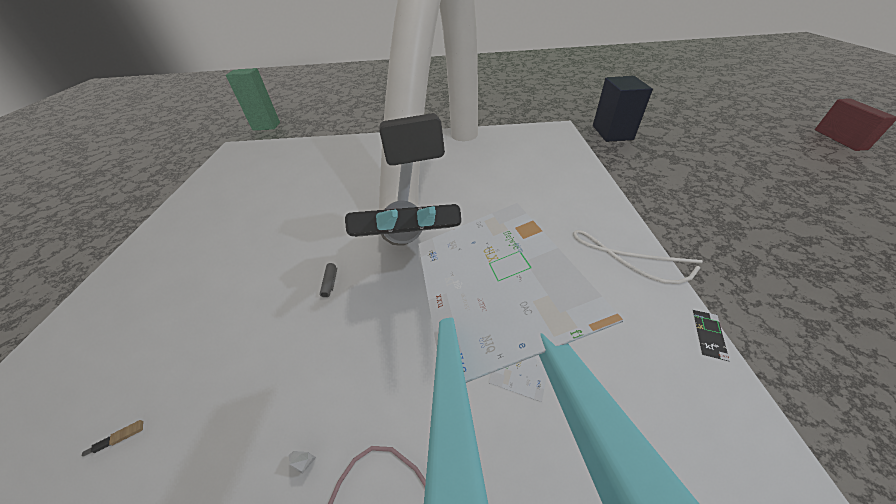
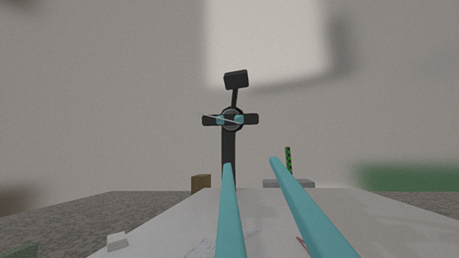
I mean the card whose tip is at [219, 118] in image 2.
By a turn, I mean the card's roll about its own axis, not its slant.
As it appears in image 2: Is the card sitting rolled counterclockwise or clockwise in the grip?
Clockwise
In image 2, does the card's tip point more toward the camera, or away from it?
Toward
